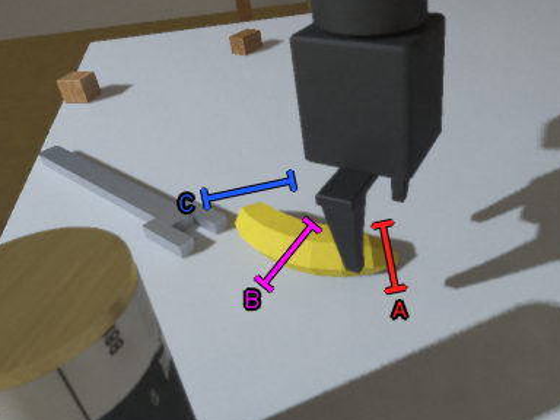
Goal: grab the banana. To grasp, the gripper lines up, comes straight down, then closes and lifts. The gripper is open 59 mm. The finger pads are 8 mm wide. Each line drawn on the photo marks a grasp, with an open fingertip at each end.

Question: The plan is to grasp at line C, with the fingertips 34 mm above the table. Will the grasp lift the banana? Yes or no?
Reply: No
